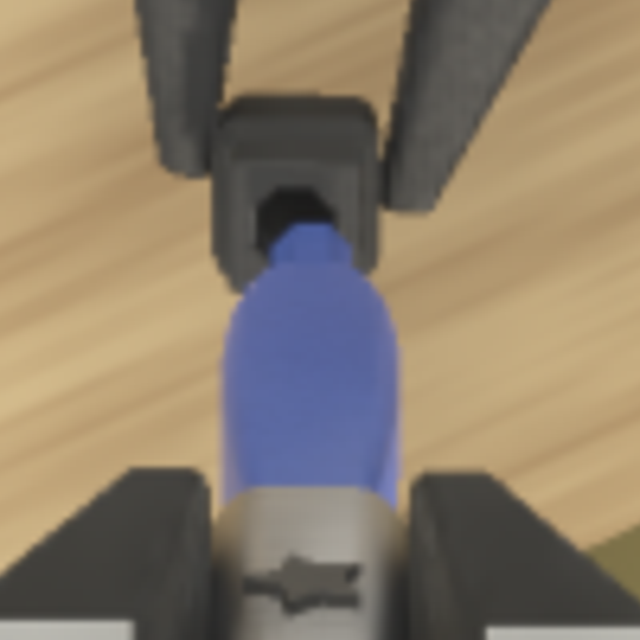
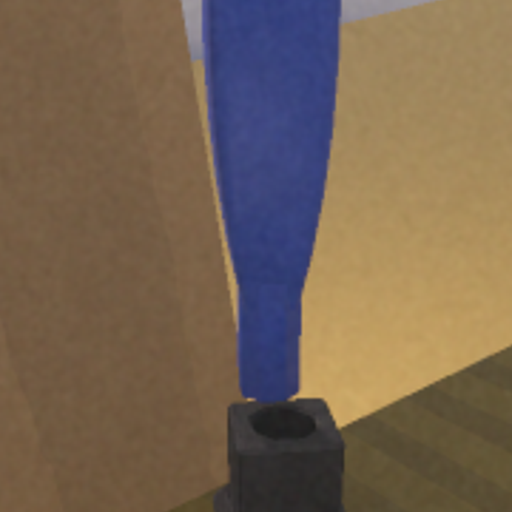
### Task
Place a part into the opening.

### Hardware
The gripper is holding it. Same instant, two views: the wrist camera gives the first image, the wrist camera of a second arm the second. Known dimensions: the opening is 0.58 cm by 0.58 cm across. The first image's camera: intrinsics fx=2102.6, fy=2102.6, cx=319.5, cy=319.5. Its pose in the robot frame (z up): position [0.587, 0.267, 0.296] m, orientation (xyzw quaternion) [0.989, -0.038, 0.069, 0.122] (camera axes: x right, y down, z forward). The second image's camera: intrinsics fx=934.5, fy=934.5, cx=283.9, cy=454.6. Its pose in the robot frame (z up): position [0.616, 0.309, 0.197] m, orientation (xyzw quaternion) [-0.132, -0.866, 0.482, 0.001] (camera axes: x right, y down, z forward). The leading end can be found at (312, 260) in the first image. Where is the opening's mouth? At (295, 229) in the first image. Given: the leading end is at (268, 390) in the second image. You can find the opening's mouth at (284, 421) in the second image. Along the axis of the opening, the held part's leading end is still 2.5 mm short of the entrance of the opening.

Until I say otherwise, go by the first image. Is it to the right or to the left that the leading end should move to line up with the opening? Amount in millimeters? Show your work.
Leading end at (312, 260), opening at (295, 229)
Gap along the axis ≈ 2.5 mm
Pushed straight in, it lands at (312, 252)
Its miss has a component of 16.8 px to the right
Scale that way ≈ 14.29 px/mm
Offset = 16.8 / 14.29 = 1.2 mm
Answer: left, 1.2 mm
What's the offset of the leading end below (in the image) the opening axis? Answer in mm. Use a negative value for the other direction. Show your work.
Leading end at (312, 260), opening at (295, 229)
Gap along the axis ≈ 2.5 mm
Pushed straight in, it lands at (312, 252)
Its miss has a component of 22.6 px toward the bottom of the picture
Scale that way ≈ 13.99 px/mm
Offset = 22.6 / 13.99 = 1.6 mm
Answer: 1.6
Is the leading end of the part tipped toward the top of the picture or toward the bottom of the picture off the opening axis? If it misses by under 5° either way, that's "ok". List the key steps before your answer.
Leading end at (312, 260)
50 mm back along its center line: (308, 544)
If it were straight, that would be at (309, 498)
The difference has a component of 46.5 px toward the bottom of the picture
At about 20.56 px/mm, that's 46.5 / 20.56 = 2.3 mm
Its tail end leans asin(2.3 / 50) = 3° that way, so its leading end points toward the top of the picture
Answer: ok
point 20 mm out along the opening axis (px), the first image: (291, 297)
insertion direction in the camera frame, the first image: [0.00, -0.25, 0.97]
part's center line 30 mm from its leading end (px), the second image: (269, 28)
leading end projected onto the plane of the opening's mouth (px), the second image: (268, 414)
